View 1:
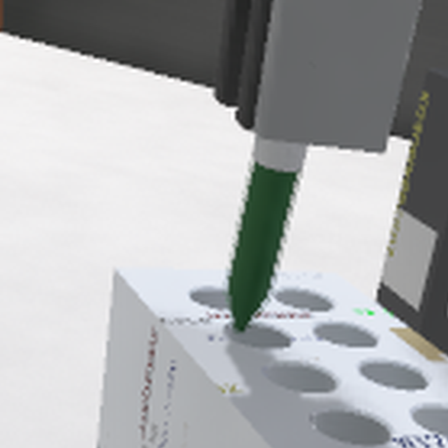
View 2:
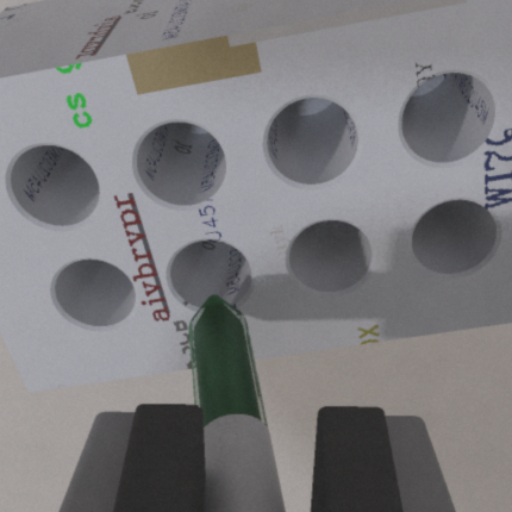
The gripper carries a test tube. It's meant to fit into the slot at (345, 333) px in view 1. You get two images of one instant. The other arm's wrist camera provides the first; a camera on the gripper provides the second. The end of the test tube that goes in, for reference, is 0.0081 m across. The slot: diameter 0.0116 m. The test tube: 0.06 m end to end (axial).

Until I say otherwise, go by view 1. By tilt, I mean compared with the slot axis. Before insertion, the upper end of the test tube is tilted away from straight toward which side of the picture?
Right

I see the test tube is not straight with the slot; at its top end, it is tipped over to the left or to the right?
It is tipped to the right.

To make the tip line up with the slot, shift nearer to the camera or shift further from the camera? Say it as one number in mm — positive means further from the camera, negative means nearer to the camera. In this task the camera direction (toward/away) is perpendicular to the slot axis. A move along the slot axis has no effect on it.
9.9

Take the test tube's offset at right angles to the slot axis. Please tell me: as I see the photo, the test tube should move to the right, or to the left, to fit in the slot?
To the right

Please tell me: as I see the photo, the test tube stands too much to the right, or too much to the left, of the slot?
Too much to the left

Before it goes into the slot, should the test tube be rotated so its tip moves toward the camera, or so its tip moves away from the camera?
It should be rotated so its tip moves toward the camera.
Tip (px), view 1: (238, 332)
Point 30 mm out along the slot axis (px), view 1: (383, 160)
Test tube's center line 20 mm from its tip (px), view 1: (263, 220)
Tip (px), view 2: (214, 300)
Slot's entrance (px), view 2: (181, 166)
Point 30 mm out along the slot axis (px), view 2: (150, 294)
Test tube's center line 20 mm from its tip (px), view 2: (226, 387)
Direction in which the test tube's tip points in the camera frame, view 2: [-0.14, -0.54, 0.83]
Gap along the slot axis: 0.3 mm
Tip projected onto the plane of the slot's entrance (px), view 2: (214, 299)
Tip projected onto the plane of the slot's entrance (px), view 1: (238, 333)
